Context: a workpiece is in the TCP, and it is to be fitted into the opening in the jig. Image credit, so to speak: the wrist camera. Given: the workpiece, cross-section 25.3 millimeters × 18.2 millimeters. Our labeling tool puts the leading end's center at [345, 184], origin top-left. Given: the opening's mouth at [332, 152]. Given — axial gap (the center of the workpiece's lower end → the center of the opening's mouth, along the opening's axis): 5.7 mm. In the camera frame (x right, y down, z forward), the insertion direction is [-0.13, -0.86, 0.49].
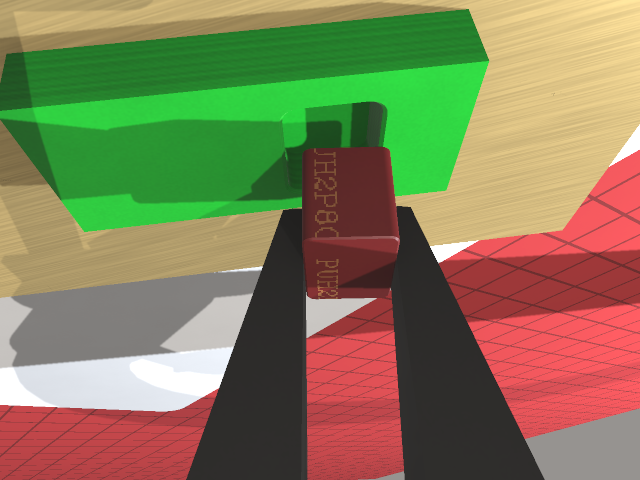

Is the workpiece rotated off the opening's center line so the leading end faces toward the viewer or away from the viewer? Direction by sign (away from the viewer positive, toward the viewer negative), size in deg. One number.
3
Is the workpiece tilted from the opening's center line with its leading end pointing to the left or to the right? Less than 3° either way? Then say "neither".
Right
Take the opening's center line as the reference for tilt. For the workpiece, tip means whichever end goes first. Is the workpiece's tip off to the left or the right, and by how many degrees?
The right, 6°
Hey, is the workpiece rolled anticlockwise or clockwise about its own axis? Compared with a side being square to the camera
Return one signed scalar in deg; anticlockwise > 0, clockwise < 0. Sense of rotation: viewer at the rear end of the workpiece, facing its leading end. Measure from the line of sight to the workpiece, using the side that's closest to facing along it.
-3
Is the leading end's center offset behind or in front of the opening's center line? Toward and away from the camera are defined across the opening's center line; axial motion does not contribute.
Behind
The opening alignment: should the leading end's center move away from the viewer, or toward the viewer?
Toward
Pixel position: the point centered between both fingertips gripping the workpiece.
[346, 214]
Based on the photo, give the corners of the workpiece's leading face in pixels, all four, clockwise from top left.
[301, 147], [391, 145], [381, 215], [306, 217]
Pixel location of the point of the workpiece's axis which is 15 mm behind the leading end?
[348, 241]
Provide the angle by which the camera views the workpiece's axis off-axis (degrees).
52
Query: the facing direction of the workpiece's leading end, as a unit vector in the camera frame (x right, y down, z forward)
[-0.01, -0.85, 0.53]
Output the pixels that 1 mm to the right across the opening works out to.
4.5
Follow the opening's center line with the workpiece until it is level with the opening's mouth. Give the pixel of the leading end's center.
[341, 164]
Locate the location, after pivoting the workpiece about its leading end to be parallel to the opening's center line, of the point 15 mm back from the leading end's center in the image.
[356, 242]
